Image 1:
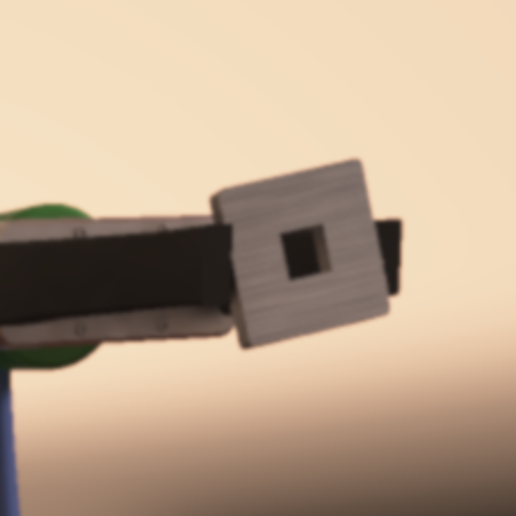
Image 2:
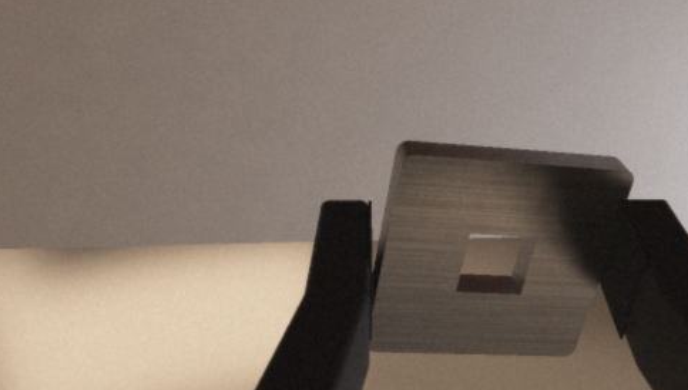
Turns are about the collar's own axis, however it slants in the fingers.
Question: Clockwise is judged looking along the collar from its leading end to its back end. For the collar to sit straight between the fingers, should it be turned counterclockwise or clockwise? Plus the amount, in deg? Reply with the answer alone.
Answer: Clockwise, 9°
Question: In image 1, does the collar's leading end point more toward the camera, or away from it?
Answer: Toward
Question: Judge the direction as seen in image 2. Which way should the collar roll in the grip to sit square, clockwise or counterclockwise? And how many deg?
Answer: Counterclockwise, 9°
